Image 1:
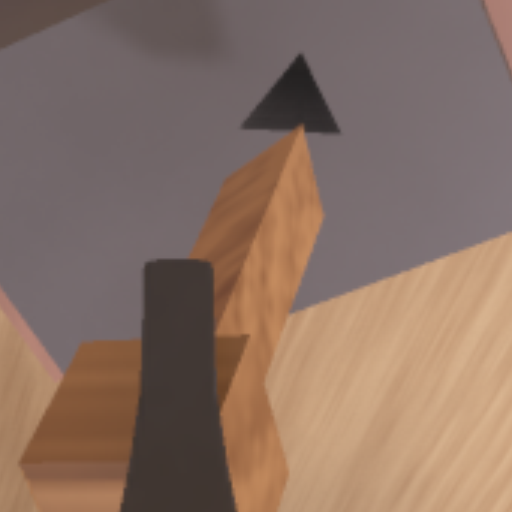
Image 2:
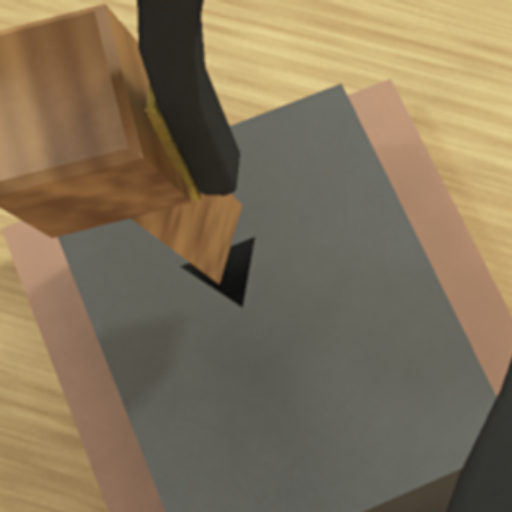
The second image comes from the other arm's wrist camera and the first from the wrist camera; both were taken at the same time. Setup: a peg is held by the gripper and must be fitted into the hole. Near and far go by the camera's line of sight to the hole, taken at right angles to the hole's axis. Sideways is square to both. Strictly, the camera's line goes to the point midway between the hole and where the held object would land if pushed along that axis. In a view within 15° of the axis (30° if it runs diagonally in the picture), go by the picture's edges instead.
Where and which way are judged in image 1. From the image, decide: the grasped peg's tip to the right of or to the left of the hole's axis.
left

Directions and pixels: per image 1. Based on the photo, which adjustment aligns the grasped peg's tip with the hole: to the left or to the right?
right
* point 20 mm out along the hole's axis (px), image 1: (304, 199)
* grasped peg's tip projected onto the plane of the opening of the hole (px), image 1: (279, 110)
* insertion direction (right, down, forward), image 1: [0.00, -0.64, 0.76]
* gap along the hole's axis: 12.9 mm
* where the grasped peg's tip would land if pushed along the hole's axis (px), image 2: (229, 280)
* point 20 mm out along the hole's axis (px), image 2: (193, 204)
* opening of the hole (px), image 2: (226, 270)
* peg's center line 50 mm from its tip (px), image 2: (80, 130)

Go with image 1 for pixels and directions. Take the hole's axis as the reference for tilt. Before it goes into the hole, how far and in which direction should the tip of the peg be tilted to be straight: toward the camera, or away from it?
3.0° toward the camera

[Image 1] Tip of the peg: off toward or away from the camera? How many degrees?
Away, 3.0°
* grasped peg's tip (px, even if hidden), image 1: (285, 170)

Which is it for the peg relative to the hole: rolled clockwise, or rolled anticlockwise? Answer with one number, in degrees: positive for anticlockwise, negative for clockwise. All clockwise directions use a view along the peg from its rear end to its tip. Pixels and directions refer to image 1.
-10.8

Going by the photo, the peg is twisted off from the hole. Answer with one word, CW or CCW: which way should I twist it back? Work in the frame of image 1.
CCW
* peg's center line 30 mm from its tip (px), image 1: (220, 327)
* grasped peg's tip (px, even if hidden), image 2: (209, 239)

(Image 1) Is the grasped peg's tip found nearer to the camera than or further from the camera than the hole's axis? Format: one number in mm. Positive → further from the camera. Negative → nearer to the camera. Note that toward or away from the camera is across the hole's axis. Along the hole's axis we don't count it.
+0.5

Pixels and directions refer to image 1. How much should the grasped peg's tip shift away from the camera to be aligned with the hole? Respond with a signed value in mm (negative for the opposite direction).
-0.5
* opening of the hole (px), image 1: (293, 105)

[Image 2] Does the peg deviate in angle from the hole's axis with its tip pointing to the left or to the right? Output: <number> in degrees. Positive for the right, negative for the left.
+8.2

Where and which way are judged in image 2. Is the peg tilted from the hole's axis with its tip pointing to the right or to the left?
right
